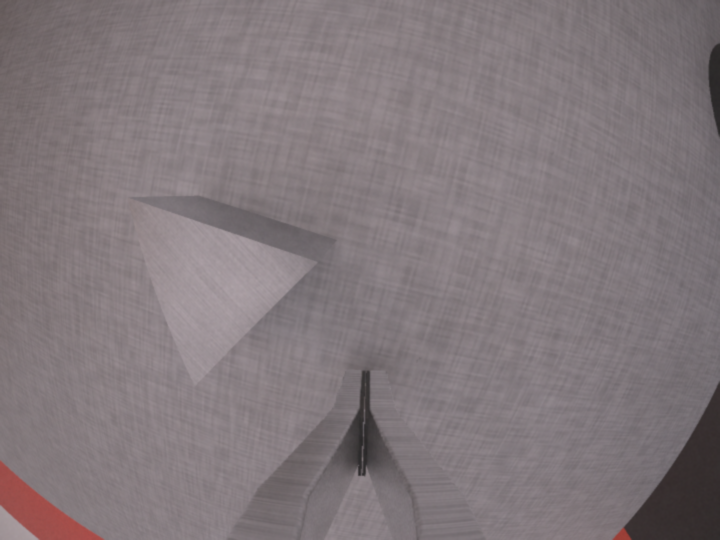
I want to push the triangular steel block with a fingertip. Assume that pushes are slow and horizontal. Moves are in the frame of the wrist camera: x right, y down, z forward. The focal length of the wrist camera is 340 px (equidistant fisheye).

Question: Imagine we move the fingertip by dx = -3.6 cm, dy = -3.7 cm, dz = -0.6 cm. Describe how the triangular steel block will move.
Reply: It slides, and turns clockwise by about 30° (seen from above).
